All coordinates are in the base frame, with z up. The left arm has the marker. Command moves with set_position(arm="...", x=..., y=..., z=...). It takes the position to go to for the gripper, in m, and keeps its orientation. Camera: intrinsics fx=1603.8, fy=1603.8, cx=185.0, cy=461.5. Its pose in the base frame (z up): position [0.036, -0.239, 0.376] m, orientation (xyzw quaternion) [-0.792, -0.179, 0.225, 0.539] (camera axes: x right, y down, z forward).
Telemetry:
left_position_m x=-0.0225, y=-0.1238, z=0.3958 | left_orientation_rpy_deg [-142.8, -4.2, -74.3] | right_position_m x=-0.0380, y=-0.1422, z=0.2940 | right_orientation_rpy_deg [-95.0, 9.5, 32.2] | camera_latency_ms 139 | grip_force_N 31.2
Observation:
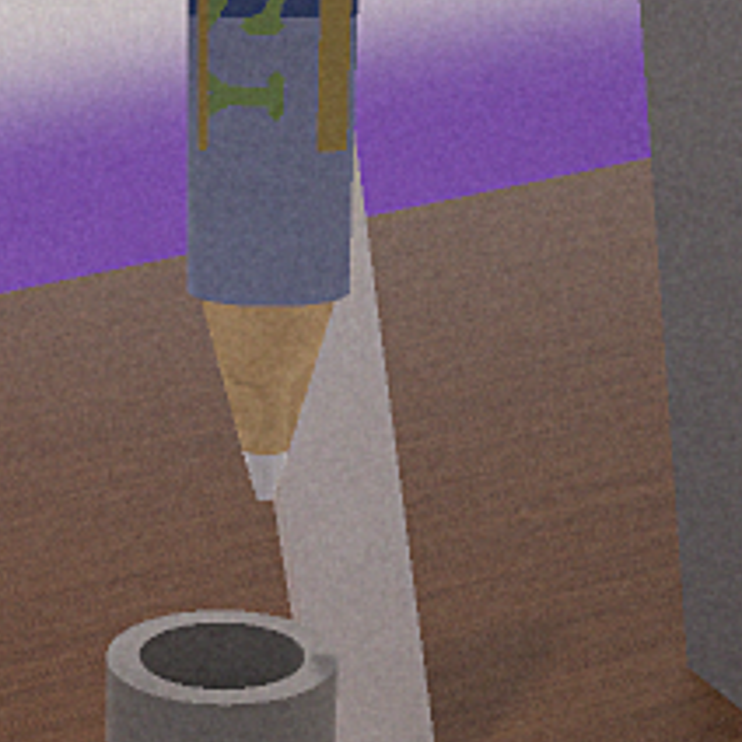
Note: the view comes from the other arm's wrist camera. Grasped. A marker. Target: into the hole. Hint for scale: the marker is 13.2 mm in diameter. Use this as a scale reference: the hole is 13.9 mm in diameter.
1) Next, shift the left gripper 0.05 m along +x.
set_position(arm="left", x=0.0275, y=-0.1238, z=0.3958)
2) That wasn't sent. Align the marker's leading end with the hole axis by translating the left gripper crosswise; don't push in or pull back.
set_position(arm="left", x=-0.0223, y=-0.1309, z=0.3966)
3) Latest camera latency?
139 ms
